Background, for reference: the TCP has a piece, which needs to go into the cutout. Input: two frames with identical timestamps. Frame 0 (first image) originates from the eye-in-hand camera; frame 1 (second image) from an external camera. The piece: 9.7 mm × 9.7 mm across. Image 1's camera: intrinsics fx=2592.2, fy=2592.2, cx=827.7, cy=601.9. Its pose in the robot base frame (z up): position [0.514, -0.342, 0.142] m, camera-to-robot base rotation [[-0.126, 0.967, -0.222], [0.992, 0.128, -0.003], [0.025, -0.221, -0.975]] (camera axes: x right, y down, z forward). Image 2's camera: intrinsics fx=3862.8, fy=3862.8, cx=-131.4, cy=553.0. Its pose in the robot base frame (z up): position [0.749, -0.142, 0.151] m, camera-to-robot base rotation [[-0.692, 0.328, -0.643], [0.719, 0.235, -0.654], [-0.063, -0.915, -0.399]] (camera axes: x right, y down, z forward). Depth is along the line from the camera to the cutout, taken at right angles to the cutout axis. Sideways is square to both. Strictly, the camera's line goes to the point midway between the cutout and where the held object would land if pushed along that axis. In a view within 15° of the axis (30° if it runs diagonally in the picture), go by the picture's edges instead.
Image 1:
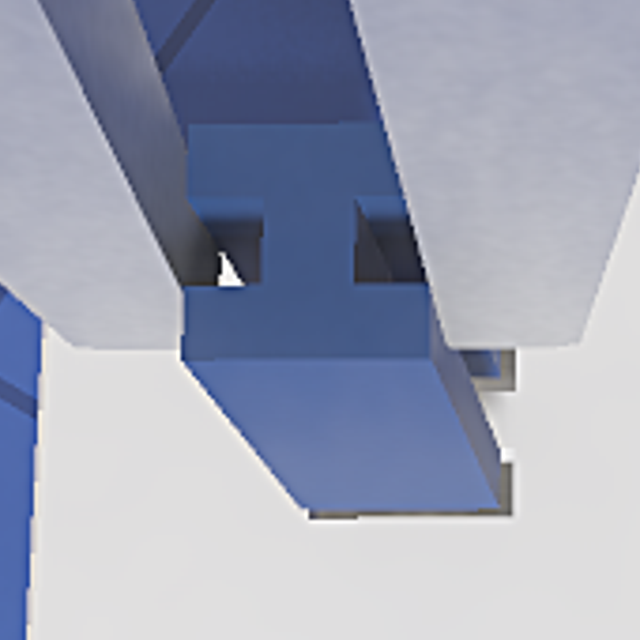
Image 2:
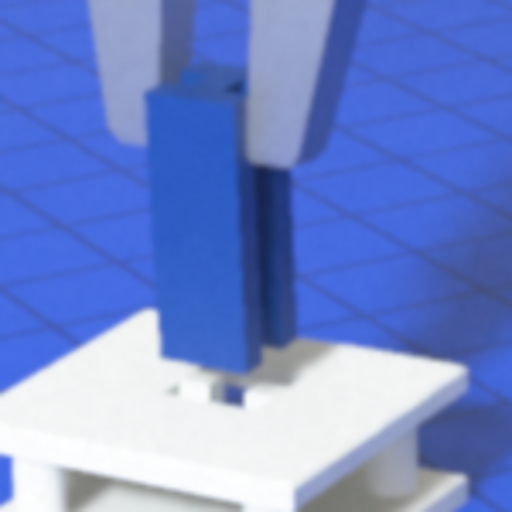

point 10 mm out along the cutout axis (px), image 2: [232, 287]
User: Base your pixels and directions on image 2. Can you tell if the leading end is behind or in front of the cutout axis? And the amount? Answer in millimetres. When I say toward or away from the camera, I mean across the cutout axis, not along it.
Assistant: in front, 0.8 mm
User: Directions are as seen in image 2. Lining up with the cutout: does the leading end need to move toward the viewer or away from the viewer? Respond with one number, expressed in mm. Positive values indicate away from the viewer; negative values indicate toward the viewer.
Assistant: +0.8
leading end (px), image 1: [402, 414]
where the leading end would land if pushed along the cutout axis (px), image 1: [412, 436]
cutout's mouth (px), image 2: [234, 384]
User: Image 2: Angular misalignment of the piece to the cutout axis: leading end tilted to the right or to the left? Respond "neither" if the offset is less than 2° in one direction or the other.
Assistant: neither
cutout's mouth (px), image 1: [413, 420]
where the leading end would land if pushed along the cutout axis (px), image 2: [229, 387]
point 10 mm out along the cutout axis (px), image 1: [385, 358]
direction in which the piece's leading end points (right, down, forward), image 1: [-0.03, 0.18, 0.98]
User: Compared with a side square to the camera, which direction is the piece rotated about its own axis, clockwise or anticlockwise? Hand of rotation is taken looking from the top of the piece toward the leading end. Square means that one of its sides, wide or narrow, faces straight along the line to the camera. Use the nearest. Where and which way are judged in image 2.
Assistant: clockwise
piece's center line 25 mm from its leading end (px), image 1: [317, 256]
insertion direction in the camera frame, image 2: [0.06, 0.91, 0.40]
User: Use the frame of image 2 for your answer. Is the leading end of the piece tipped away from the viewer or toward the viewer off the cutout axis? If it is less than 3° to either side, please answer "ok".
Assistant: ok
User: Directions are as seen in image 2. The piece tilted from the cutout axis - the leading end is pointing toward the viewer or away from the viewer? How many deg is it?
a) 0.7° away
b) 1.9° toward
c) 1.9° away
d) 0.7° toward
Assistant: c
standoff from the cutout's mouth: 4.0 mm
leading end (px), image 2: [228, 348]
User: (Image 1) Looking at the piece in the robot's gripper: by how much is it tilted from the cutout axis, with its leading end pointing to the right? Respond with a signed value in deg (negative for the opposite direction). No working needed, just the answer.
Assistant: +1.0
